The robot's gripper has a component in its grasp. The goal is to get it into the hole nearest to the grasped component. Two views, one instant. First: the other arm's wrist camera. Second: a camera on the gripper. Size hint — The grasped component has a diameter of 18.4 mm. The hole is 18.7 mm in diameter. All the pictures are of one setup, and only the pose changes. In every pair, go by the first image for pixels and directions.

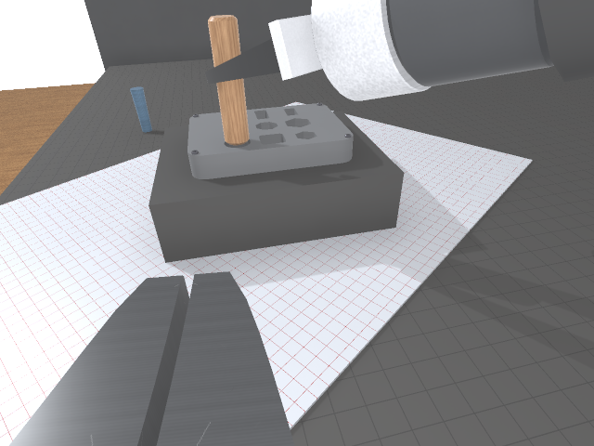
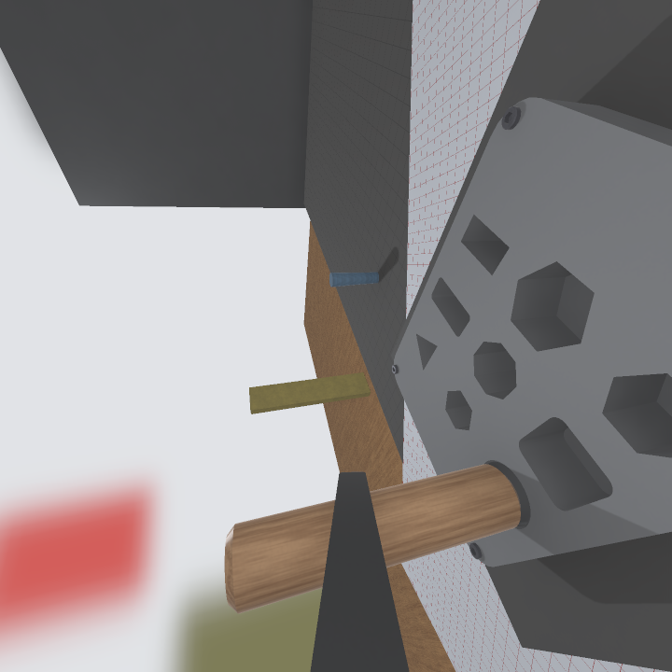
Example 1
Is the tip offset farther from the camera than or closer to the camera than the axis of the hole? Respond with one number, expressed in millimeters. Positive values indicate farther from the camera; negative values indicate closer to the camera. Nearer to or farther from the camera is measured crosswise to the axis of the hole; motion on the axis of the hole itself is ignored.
0.0
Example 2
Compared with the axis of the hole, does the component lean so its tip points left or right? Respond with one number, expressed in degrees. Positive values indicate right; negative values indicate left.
0
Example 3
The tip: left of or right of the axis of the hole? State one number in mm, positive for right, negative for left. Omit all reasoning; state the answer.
0.0
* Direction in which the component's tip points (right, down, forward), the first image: [0.03, 0.83, 0.56]
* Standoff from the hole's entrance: 0.8 mm

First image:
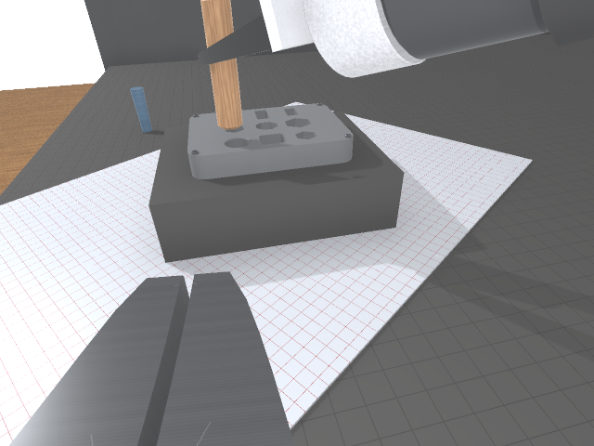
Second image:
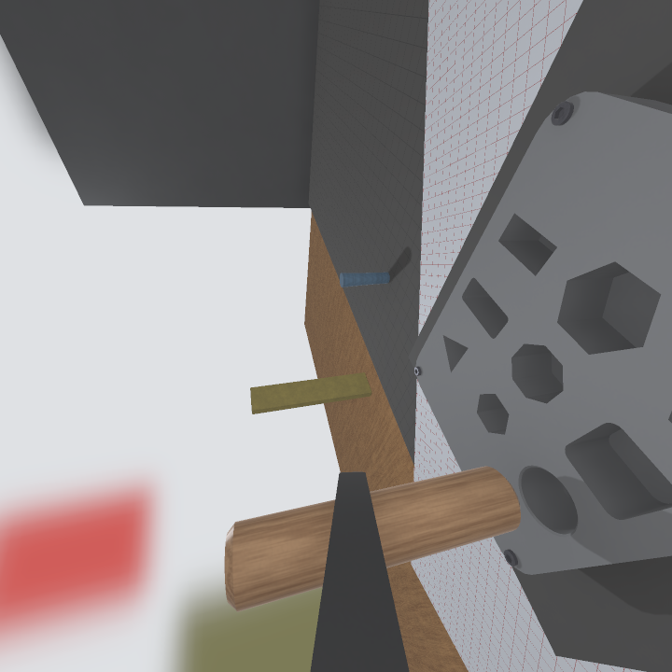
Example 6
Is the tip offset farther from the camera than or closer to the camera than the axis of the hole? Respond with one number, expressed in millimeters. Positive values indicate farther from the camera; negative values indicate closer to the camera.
4.2
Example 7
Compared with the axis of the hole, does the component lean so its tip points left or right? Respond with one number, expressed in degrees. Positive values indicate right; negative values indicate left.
-1
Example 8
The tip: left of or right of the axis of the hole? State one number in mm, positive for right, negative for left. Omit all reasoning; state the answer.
-3.5
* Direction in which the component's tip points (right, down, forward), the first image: [0.02, 0.83, 0.55]
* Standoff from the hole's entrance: 11.2 mm

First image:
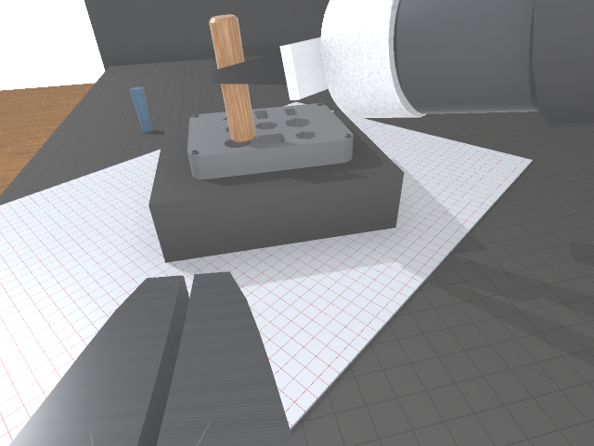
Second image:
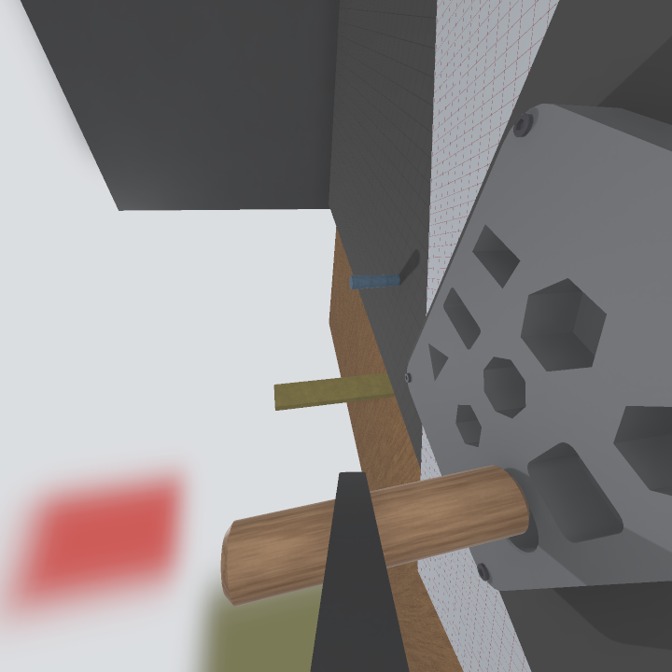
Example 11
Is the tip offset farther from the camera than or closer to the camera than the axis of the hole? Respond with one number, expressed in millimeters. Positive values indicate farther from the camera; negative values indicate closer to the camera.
4.5
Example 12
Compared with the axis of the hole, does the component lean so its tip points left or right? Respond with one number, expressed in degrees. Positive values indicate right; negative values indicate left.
3
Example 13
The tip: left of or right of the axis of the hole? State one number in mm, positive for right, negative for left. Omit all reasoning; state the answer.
4.9
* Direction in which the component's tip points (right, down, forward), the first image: [0.08, 0.80, 0.59]
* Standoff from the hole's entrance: 0.6 mm

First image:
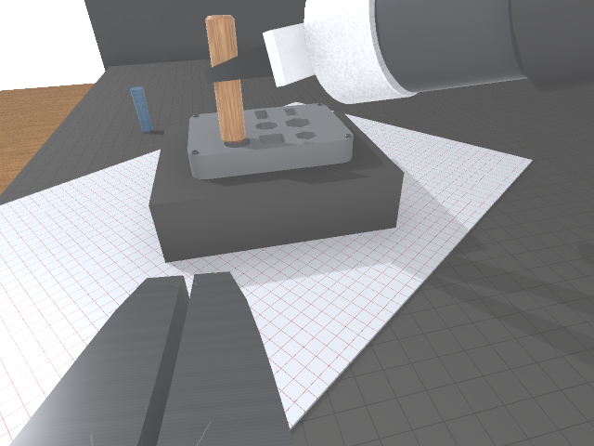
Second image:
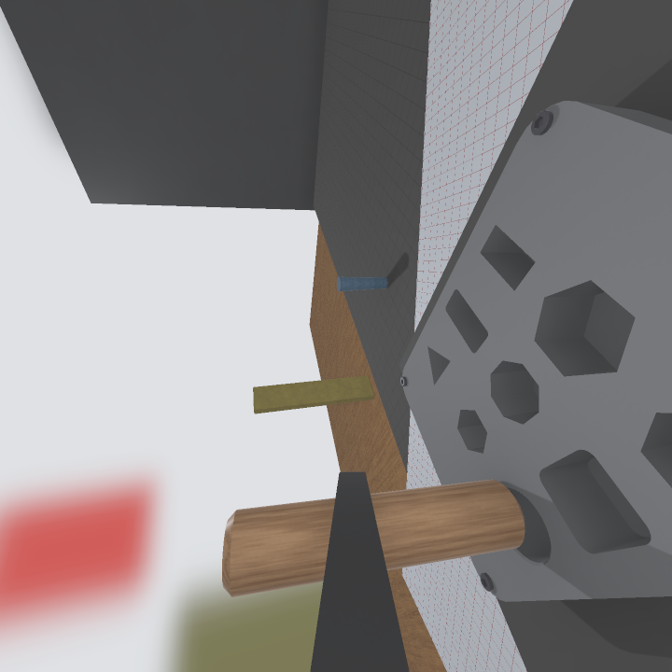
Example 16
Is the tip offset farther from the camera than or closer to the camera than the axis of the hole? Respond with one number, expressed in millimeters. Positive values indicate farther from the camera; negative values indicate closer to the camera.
4.0
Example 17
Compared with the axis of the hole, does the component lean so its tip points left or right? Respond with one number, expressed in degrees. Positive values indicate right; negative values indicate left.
-1
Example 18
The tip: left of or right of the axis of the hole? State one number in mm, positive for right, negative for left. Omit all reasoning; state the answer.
-2.4
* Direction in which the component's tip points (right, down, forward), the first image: [0.03, 0.86, 0.51]
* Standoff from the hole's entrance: 0.6 mm

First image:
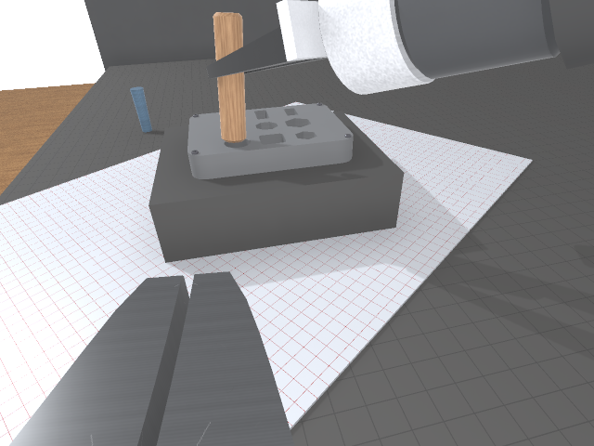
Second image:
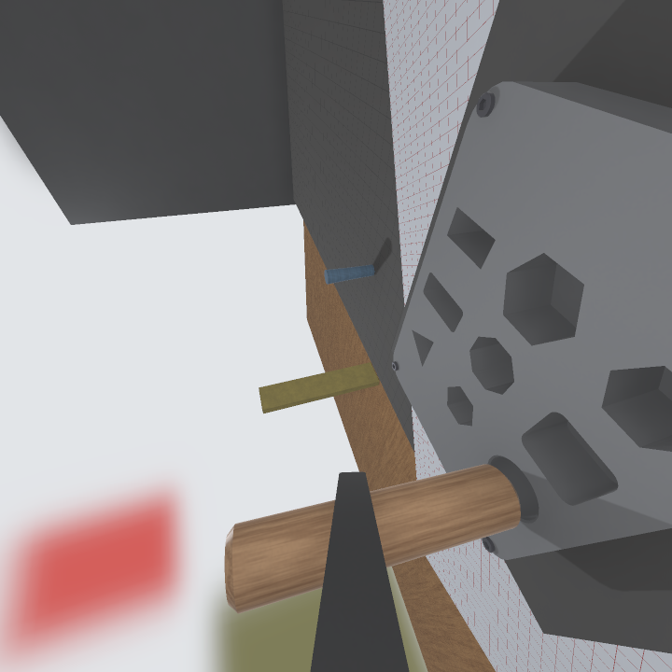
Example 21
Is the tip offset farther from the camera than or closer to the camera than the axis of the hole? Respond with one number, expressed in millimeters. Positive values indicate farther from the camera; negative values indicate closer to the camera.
-0.5
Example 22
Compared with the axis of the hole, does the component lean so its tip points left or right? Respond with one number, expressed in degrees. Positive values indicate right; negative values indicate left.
-4
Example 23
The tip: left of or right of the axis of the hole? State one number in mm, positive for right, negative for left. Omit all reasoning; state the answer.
-2.3
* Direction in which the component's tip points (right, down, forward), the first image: [-0.03, 0.87, 0.50]
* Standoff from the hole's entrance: 2.5 mm
